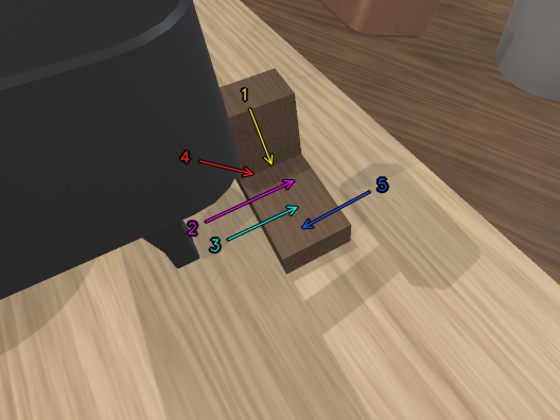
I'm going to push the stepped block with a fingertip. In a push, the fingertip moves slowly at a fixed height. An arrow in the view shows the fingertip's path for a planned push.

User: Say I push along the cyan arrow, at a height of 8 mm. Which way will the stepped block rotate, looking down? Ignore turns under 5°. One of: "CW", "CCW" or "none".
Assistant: CCW

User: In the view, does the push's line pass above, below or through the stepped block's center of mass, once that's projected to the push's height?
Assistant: Below it

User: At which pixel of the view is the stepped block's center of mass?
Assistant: (273, 165)

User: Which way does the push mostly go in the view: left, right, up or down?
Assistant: right

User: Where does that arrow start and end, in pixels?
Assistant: From (228, 239) to (296, 207)
